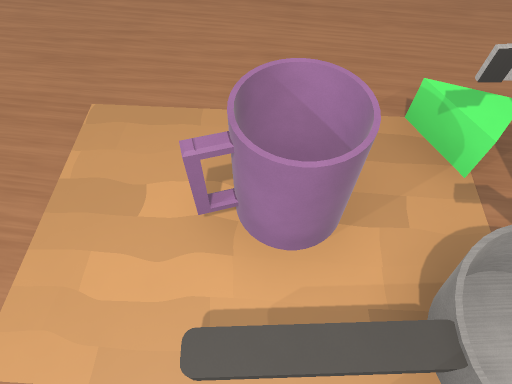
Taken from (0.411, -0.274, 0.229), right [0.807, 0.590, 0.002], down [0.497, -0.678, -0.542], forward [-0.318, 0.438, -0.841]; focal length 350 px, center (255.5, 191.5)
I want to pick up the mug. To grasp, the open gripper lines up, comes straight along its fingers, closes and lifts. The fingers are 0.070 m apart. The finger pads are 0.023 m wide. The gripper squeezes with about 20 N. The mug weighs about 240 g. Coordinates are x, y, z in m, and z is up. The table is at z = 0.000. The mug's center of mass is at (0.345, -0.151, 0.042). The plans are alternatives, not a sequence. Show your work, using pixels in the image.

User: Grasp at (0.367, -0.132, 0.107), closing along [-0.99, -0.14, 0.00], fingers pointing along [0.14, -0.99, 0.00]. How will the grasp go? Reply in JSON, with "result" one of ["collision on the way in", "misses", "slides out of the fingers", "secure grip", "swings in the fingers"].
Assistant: Open fingertips: (287, 69) and (419, 113)
Their height above the table: 0.107 m
Way in: a finger hits the mug at (304, 58).
Answer: {"result": "collision on the way in"}

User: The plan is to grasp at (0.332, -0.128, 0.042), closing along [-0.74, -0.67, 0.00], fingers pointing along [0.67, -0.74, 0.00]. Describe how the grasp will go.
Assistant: Open fingertips: (237, 142) and (336, 135)
Their height above the table: 0.042 m
Way in: clear.
The fingers overlap it by 0.015 m from their tips.
They meet a corner or a slope.
That's too steep for friction to hold.
Answer: It slips out as the fingers close.
